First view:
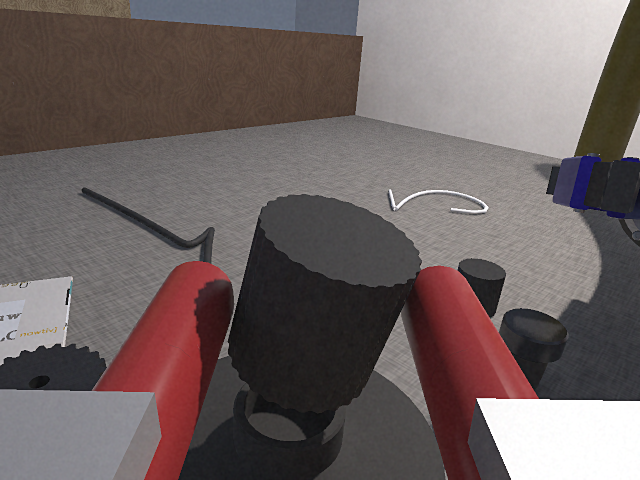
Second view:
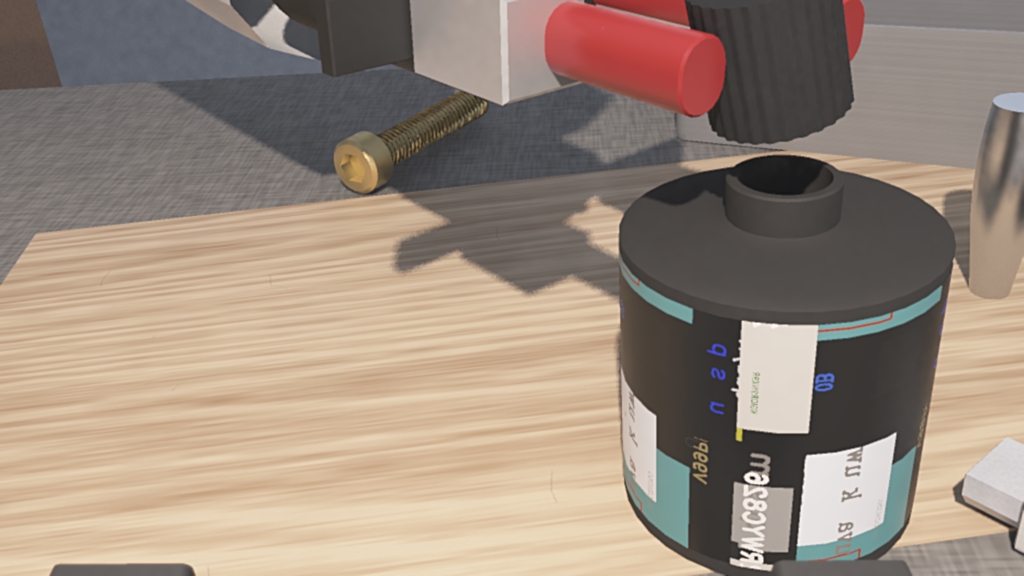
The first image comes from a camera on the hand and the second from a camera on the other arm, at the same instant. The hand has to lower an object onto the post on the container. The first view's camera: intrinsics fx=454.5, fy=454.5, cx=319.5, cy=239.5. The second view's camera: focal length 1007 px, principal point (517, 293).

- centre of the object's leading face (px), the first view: (299, 352)
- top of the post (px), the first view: (290, 403)
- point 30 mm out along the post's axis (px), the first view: (297, 287)
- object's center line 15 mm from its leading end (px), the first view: (319, 296)
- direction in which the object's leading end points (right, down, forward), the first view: [-0.28, 0.84, 0.47]
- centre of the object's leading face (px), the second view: (780, 108)
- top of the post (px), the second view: (784, 175)
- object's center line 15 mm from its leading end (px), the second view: (769, 43)
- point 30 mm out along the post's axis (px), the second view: (793, 40)
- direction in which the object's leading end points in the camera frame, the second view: [0.28, 0.79, 0.54]
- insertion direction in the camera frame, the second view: [0.07, 0.86, 0.50]
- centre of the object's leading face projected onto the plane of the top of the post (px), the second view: (775, 176)
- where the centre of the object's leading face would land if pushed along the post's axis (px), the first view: (296, 408)
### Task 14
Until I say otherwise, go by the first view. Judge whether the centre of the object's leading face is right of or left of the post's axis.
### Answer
right
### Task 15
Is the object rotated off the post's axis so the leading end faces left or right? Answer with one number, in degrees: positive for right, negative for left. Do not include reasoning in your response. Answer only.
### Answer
-12.0
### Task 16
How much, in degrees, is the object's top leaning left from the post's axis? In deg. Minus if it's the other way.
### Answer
-12.0
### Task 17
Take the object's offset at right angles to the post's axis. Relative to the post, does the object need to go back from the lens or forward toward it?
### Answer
Back from the lens, 1.3 mm.
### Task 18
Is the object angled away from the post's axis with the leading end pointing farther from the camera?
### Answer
yes
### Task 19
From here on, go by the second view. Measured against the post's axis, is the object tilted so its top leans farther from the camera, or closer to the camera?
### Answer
closer
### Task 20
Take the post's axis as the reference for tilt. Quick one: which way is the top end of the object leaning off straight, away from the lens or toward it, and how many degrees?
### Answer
Toward the lens, 7.0°
